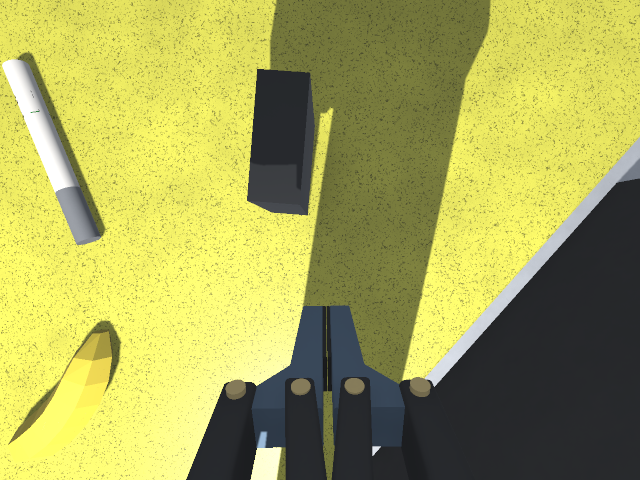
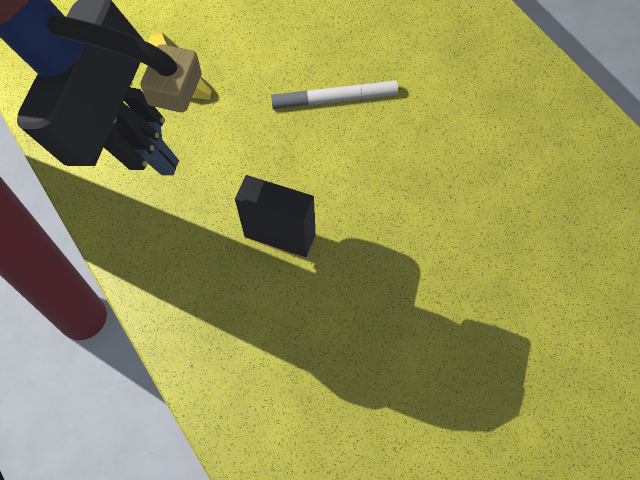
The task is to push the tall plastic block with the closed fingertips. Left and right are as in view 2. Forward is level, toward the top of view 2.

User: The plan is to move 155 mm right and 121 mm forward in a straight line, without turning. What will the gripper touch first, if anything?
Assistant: Nothing
